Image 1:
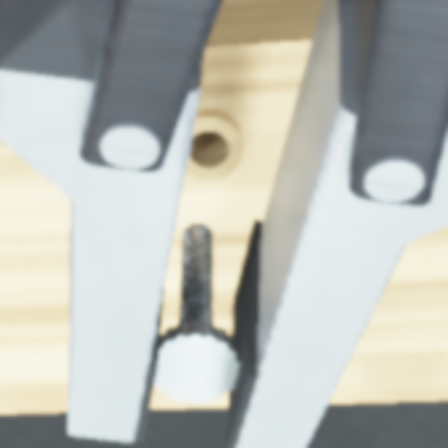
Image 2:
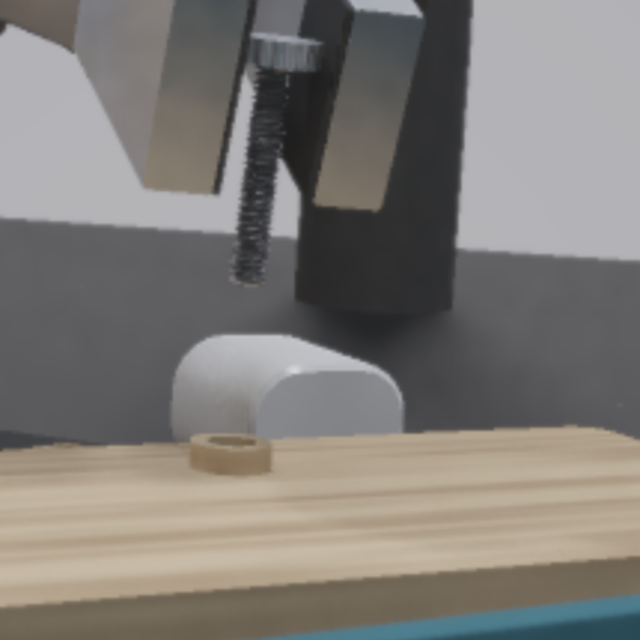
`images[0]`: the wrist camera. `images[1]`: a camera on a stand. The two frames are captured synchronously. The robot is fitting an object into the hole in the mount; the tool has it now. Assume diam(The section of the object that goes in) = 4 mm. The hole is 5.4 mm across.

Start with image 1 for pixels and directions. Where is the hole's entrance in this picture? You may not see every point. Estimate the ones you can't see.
[208, 149]
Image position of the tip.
[197, 234]
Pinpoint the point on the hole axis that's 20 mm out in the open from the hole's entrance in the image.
[201, 225]
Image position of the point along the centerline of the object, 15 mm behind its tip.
[196, 310]
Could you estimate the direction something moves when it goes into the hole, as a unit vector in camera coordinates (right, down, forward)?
[0.08, -0.60, 0.80]
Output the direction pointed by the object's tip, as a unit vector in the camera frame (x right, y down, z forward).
[0.04, -0.67, 0.74]
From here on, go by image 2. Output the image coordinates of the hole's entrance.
[231, 441]
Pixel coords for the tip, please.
[246, 283]
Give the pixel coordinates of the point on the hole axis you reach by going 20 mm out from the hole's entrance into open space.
[242, 255]
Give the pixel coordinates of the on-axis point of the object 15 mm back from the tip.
[264, 139]
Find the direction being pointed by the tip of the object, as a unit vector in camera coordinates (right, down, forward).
[-0.13, 0.96, 0.24]
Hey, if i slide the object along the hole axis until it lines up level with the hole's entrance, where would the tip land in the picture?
[236, 446]
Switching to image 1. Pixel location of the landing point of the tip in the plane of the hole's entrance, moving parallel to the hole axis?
[204, 168]
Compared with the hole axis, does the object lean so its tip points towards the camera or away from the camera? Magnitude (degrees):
5° towards
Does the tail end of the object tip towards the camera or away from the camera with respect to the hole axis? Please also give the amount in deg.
5° away
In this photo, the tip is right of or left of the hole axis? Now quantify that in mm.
0.4 mm left
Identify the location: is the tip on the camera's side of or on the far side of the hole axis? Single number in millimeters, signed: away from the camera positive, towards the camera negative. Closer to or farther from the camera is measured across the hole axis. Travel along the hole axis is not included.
2.8
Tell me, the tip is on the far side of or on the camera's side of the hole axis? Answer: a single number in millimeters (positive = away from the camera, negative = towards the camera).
2.8
